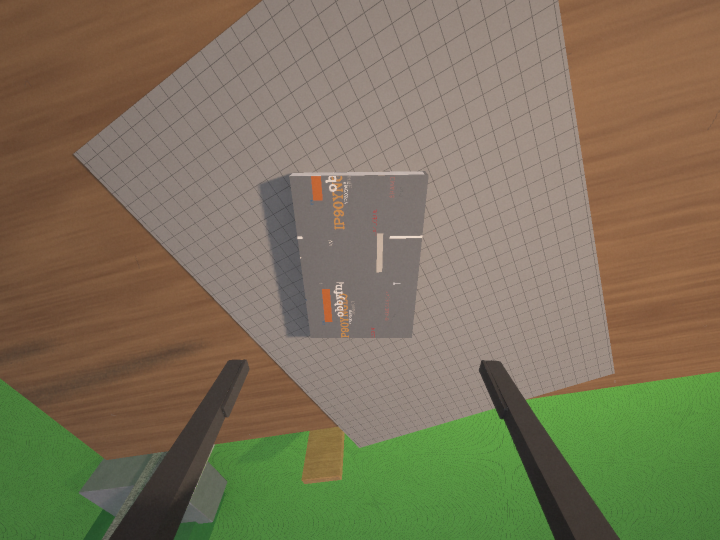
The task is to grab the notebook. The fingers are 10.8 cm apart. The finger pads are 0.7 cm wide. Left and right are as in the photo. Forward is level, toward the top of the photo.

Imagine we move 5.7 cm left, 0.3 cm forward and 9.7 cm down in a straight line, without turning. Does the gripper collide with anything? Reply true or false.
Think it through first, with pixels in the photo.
Path of the gripper's tip: (363, 364) to (288, 260)
Height above the table: 9.0 cm to -0.7 cm
After 9.3 cm, a finger hits the notebook at (375, 268).
Answer: true
